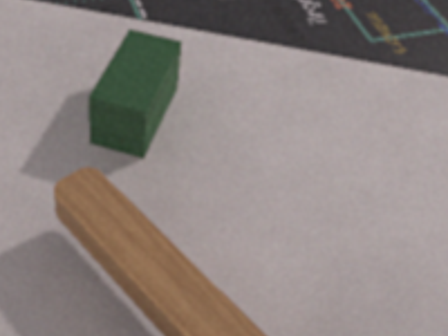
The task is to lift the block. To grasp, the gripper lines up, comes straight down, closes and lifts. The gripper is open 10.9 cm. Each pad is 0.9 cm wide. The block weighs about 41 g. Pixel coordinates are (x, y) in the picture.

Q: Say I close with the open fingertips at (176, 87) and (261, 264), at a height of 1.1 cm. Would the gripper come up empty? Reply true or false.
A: true
